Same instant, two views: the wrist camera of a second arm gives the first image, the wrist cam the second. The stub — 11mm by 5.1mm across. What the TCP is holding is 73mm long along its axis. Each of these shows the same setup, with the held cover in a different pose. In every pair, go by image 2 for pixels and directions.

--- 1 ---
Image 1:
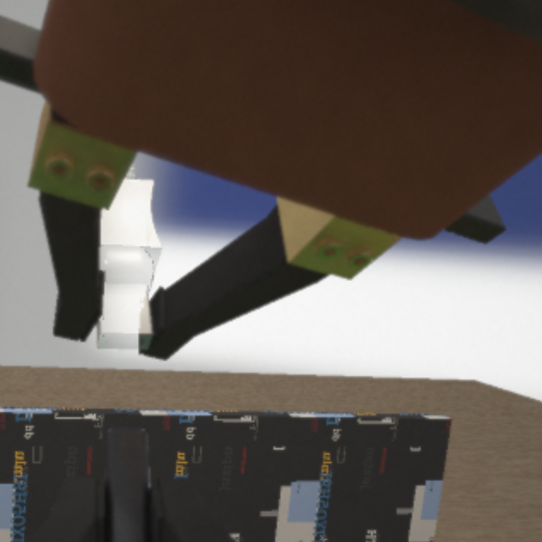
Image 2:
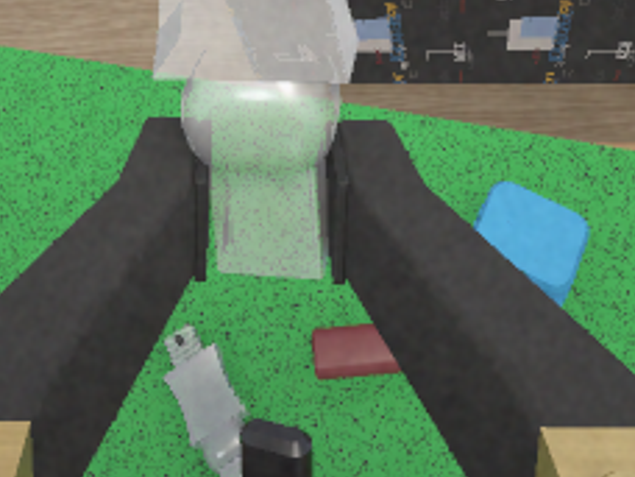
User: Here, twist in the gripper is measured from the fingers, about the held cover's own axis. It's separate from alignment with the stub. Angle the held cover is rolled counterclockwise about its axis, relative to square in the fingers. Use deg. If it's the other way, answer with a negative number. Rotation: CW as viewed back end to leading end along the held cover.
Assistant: -13
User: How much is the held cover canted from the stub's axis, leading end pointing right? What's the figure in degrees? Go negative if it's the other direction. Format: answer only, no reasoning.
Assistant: 3
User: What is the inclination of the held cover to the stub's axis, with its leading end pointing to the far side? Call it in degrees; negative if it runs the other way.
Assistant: 0
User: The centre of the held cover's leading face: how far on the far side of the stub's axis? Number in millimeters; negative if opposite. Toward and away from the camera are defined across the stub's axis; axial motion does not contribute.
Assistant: 2.0
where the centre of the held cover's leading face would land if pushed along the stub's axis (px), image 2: [280, 418]
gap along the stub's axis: 27.3 mm

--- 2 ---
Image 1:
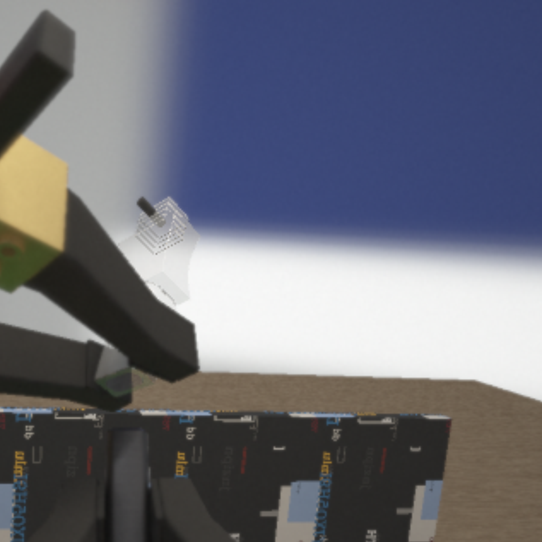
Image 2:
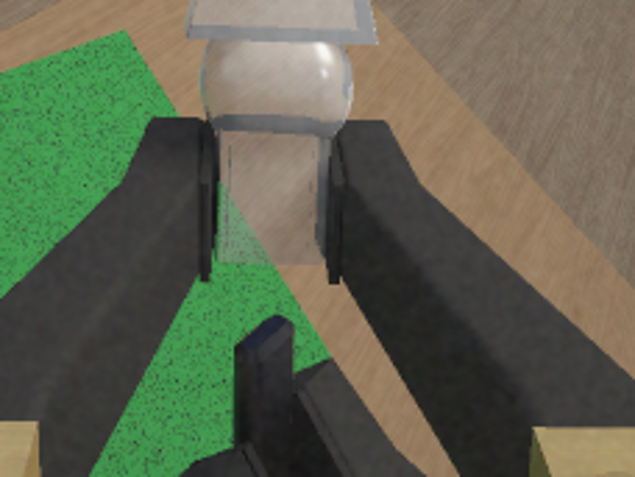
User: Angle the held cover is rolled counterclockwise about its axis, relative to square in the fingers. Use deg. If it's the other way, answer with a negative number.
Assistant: 6
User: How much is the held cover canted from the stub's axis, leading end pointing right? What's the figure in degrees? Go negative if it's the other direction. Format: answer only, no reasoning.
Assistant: -1
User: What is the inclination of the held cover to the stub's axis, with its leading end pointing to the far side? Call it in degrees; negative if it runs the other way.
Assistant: -15
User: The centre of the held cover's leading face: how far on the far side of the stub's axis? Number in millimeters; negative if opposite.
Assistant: -0.4
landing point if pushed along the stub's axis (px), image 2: [264, 333]
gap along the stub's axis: 13.3 mm

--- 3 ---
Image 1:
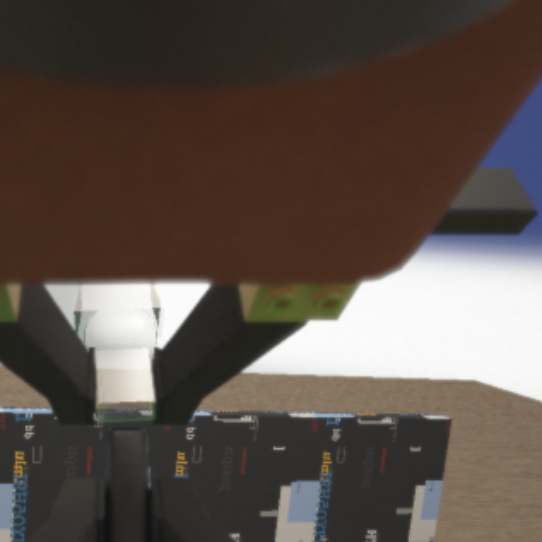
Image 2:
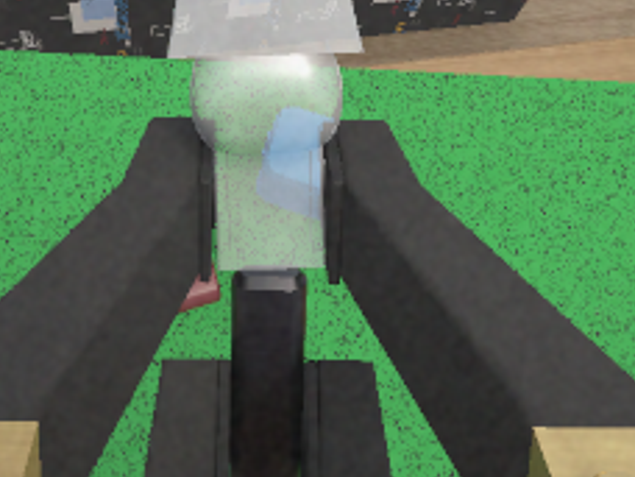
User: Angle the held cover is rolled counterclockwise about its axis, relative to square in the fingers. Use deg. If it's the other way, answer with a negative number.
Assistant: 0
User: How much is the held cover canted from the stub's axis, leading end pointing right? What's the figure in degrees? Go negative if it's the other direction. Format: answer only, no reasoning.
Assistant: 3
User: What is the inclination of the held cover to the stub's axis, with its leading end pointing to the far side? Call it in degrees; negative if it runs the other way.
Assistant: -9
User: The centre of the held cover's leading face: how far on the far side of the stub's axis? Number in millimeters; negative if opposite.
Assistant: -1.7
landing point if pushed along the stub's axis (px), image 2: [270, 278]
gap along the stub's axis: 3.9 mm

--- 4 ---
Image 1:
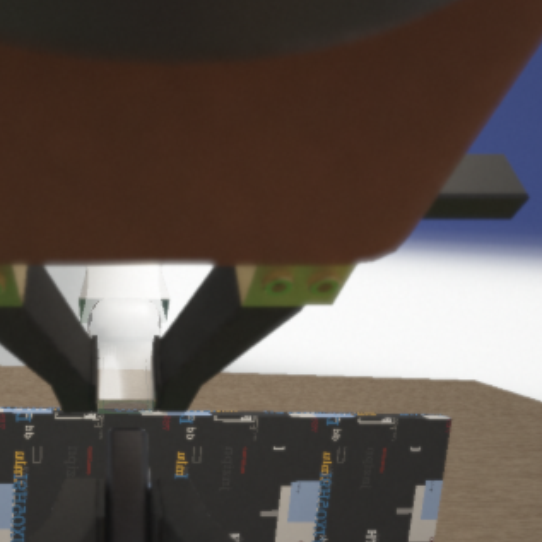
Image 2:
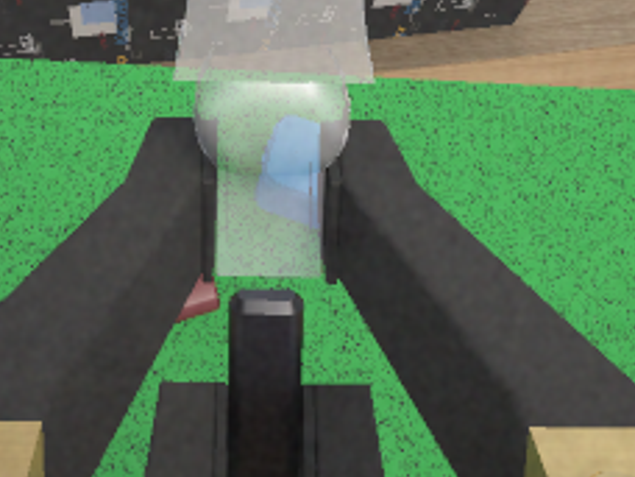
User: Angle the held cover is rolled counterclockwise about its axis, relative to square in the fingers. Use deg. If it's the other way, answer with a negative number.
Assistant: 0
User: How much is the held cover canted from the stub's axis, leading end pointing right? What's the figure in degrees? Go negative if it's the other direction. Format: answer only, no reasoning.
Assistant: 0
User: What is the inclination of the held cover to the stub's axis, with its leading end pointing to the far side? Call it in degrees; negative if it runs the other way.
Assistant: 0
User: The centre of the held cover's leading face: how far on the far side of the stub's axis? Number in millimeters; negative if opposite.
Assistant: 0.0
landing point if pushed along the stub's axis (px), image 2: [266, 294]
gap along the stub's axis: 6.2 mm
